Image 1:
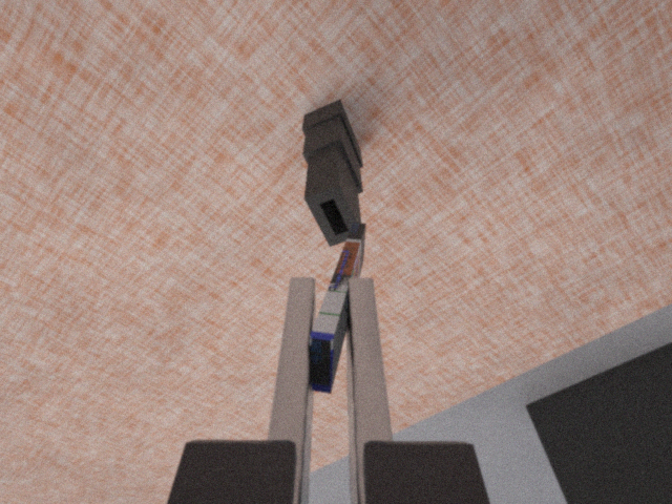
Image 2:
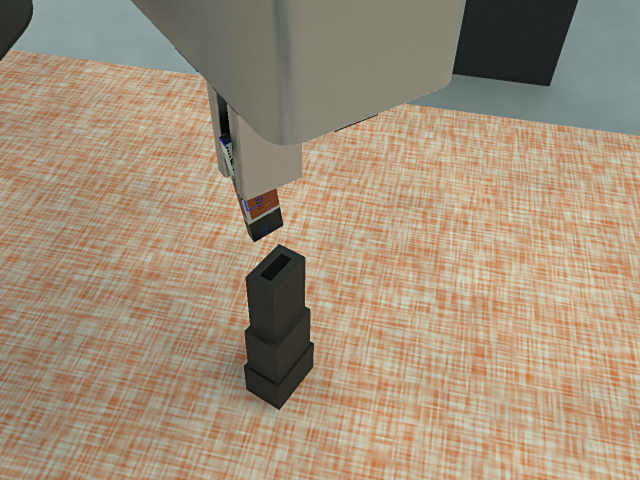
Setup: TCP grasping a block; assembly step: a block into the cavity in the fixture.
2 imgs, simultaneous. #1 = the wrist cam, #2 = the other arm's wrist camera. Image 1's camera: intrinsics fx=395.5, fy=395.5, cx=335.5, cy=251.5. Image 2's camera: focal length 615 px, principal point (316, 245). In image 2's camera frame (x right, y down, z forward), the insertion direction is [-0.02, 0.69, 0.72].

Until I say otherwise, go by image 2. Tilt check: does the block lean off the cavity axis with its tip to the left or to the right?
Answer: right
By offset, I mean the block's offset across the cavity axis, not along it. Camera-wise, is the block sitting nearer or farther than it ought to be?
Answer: farther
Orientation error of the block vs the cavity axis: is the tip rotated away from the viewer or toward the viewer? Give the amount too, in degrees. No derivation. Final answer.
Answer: away, 15°
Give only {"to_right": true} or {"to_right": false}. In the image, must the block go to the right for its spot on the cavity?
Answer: {"to_right": true}
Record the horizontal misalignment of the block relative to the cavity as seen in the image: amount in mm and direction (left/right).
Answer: 3.4 mm left
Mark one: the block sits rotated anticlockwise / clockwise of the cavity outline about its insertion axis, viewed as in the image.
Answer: clockwise
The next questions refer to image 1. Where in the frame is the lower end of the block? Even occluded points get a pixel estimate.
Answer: (358, 241)
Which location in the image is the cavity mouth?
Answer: (334, 217)
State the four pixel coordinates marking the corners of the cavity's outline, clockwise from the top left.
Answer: (319, 204), (333, 198), (349, 231), (335, 235)
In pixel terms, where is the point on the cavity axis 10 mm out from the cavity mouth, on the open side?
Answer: (334, 232)
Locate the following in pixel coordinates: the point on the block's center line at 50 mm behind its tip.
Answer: (333, 325)
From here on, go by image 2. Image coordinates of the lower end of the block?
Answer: (266, 230)
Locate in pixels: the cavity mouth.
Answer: (275, 267)
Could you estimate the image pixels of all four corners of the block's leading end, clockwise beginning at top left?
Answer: (248, 235), (278, 218), (283, 225), (254, 243)
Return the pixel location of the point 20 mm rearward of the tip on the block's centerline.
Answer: (259, 204)
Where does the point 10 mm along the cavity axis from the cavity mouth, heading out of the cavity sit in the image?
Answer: (275, 250)
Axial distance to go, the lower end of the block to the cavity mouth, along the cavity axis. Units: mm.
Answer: 14.5 mm
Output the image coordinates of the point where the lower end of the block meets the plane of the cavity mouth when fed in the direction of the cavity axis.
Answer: (267, 254)
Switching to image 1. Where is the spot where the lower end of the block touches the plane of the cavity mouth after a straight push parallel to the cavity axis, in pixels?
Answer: (356, 219)
